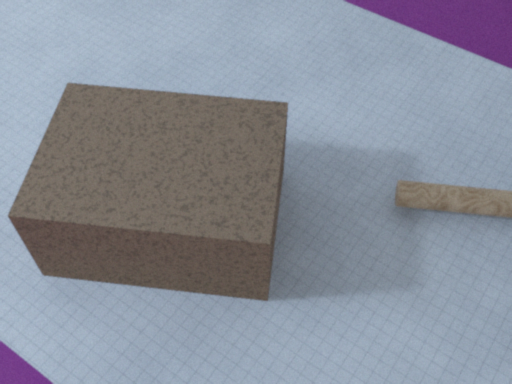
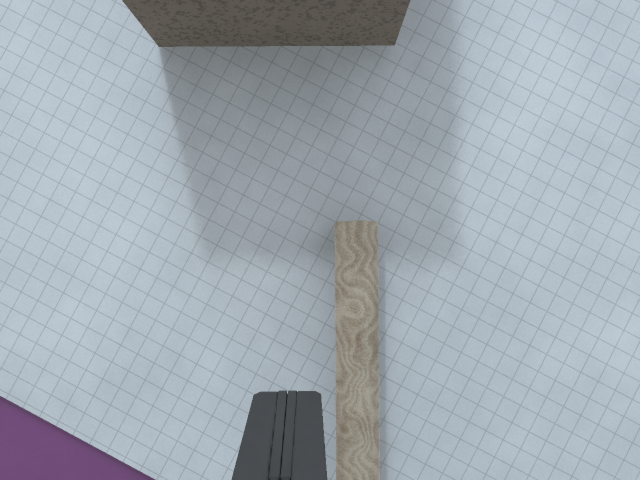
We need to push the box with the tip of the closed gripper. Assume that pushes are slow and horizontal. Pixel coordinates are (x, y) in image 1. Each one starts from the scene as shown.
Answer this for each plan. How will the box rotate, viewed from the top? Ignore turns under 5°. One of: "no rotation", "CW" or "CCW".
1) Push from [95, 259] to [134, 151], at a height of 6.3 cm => CW
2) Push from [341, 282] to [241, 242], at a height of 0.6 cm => no rotation
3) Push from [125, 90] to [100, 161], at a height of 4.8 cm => CCW
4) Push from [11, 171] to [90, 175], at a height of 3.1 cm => no rotation
